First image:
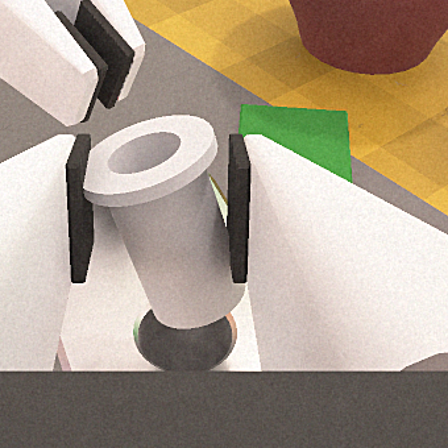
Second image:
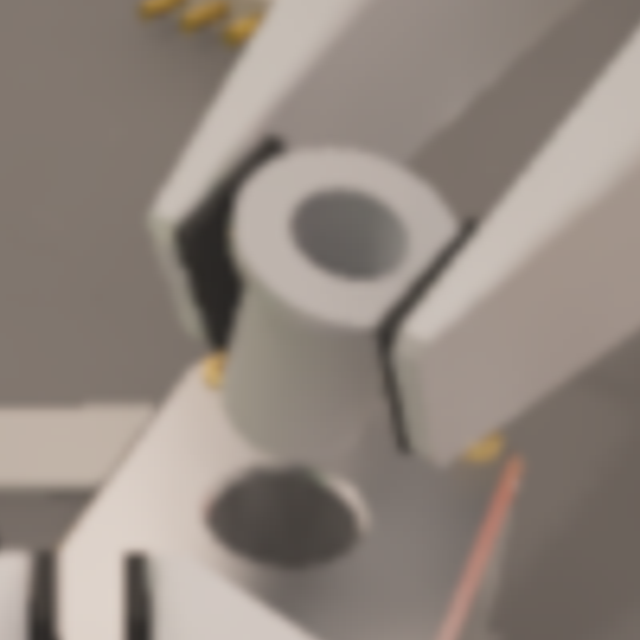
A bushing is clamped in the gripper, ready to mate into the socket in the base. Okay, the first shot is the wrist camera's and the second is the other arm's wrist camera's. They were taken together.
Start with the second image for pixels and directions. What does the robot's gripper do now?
Tilt the bushing's rear end 8° left and 20° to the far side, pivoting on its tip. Shift the bushing 3.1 mm to the near side. Then guide it straight in.
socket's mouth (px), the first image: (185, 330)
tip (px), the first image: (198, 295)
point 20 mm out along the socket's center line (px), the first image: (186, 245)
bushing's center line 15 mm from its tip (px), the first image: (168, 215)
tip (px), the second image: (293, 400)
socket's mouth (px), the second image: (284, 513)
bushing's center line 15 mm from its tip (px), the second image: (324, 308)
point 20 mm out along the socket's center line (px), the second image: (299, 347)
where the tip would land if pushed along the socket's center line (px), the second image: (284, 494)
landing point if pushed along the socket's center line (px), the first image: (197, 343)
